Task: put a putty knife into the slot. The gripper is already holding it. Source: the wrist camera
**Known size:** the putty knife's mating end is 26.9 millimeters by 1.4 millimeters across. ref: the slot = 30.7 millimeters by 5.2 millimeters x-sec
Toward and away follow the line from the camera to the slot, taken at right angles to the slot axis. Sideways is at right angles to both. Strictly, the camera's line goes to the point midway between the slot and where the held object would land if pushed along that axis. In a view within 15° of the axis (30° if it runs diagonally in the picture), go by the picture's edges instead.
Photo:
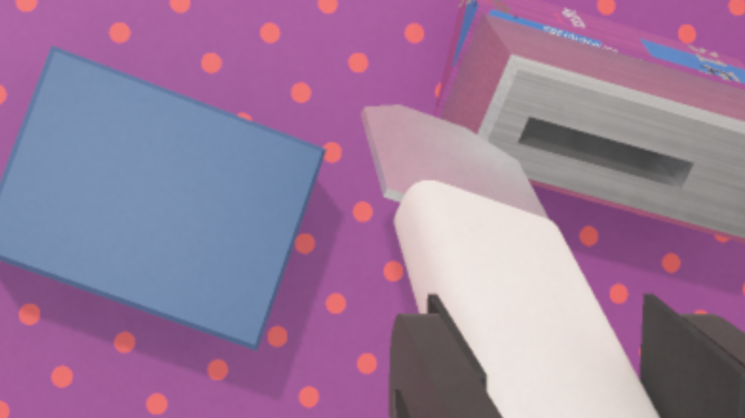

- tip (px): (431, 118)
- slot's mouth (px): (606, 153)
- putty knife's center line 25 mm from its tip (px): (459, 185)
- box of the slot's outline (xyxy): [517, 116, 694, 188]
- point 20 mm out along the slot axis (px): (646, 207)
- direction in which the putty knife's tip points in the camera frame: [-0.01, -0.40, 0.92]
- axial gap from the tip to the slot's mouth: 2.7 mm
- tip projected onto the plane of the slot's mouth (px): (428, 111)
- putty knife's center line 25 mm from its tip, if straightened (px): (463, 185)
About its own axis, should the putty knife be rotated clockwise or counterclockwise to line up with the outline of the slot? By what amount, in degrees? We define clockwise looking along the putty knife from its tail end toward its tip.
3 deg counterclockwise
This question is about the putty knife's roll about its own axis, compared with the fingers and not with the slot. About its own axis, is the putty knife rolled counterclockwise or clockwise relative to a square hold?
clockwise
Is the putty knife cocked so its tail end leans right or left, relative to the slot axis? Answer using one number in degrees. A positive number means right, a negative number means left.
-1
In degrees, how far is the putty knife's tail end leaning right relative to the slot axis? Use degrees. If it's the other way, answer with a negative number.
-1
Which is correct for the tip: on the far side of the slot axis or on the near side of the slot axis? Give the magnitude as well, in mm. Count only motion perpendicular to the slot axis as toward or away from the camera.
23.6 mm to the near side
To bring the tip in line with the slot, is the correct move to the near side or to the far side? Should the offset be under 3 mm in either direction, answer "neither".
far side
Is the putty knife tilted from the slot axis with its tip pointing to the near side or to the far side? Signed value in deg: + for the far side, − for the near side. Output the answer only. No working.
+1
